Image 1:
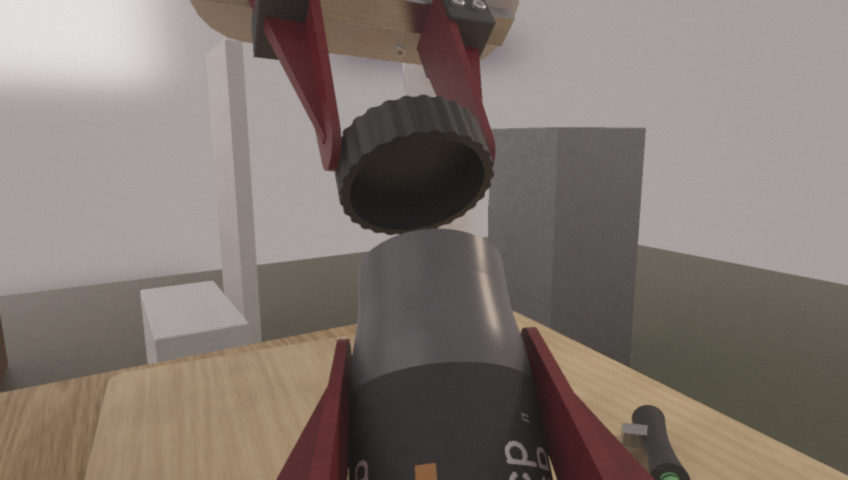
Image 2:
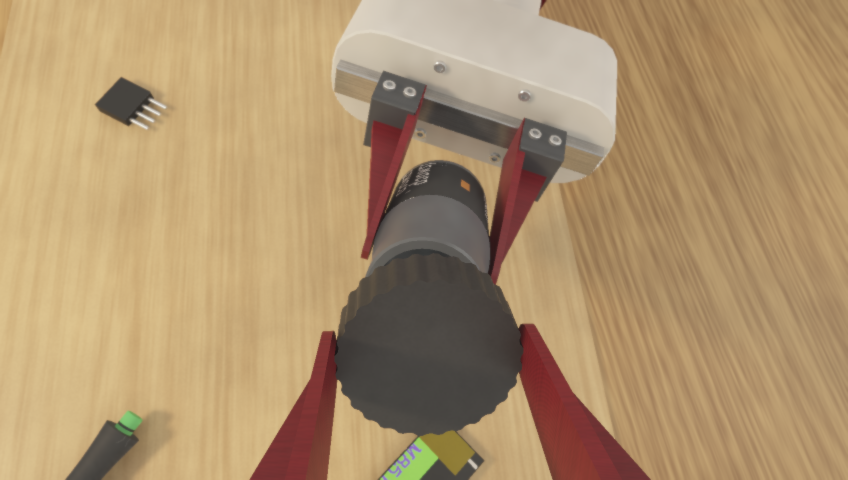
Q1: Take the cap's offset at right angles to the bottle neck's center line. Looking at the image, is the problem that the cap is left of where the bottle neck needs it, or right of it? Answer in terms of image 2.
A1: It's right of it.
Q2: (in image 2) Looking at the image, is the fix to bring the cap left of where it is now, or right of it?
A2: The fix is to bring it left.
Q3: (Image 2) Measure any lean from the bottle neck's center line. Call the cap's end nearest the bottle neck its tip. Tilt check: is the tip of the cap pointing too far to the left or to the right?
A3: left
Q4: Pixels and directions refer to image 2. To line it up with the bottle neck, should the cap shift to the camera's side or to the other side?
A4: the other side
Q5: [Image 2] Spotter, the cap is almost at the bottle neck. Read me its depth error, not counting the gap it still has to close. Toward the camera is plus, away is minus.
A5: +3.3 mm
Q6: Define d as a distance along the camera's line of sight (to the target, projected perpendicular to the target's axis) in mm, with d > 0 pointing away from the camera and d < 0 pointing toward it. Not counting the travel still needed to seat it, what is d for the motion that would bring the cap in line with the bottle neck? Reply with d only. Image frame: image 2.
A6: 3.3
